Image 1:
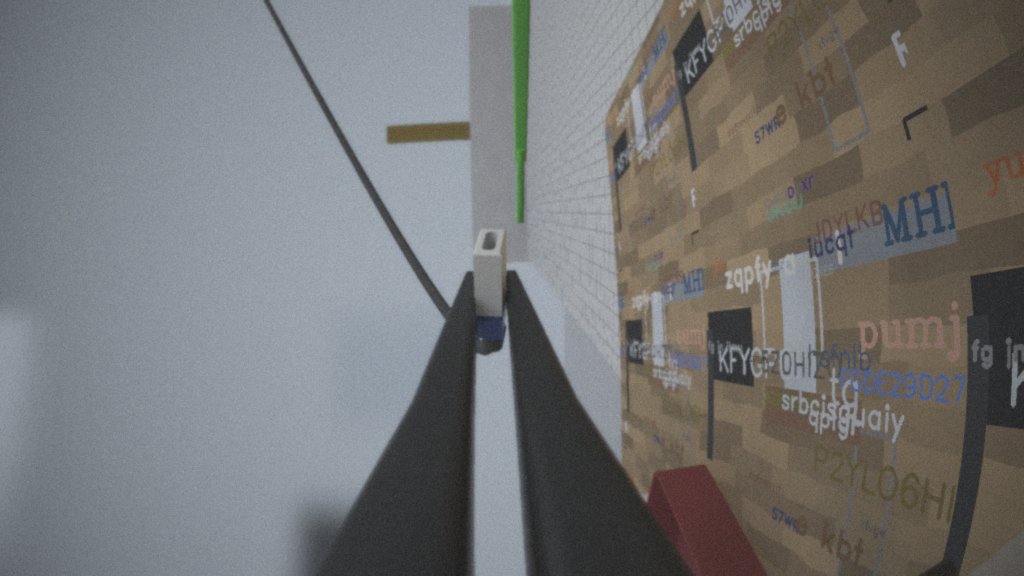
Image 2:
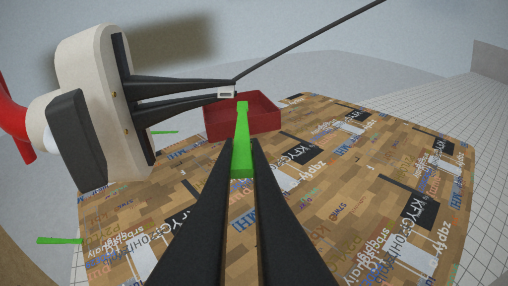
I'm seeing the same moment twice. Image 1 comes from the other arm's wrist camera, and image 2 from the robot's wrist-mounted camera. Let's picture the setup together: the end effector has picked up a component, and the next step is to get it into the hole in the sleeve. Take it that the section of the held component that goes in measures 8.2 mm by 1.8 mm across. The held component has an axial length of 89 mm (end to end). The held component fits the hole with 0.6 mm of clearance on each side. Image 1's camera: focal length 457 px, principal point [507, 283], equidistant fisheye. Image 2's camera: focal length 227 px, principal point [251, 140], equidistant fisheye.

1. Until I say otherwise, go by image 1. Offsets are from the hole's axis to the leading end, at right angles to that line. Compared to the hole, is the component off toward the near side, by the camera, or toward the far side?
Toward the far side, 13 mm.
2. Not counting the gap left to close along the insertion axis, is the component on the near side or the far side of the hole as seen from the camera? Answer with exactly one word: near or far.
far
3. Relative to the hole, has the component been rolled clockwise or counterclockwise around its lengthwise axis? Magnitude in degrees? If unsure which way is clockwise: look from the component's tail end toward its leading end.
counterclockwise, 4°
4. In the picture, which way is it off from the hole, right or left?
right
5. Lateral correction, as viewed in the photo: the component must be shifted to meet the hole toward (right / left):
Left
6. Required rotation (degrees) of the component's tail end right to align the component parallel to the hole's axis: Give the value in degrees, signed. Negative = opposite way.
0
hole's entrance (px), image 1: [490, 240]
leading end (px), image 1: [520, 217]
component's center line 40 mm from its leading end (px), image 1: [520, 50]
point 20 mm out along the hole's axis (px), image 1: [488, 152]
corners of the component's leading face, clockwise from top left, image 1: [516, 211], [523, 211], [523, 223], [516, 223]
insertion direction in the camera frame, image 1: [0.00, 0.85, 0.53]
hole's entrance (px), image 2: [225, 94]
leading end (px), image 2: [242, 102]
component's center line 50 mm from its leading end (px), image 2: [242, 131]
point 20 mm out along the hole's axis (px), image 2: [223, 103]
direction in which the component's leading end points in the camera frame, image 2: [-0.03, -0.49, 0.87]
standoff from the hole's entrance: 0 mm
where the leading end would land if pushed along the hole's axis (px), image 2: [242, 102]
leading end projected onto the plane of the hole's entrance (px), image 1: [520, 217]
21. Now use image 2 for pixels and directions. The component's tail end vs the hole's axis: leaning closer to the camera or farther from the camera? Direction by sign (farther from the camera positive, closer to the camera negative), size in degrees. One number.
0
